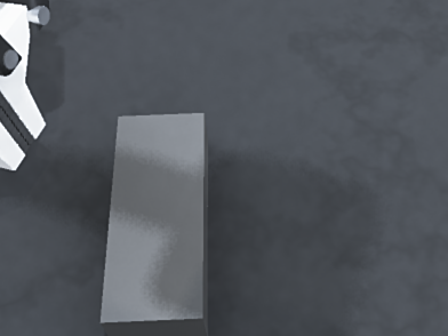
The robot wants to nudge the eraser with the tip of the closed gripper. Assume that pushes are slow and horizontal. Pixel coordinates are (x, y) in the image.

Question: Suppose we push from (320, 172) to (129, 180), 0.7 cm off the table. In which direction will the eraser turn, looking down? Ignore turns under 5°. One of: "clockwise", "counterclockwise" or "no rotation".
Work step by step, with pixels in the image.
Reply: In the image, it goes mostly left.
The center of mass is at (160, 220).
The push's line passes above the center of mass.
Pushing left, above the center of mass, turns it counterclockwise.
Answer: counterclockwise
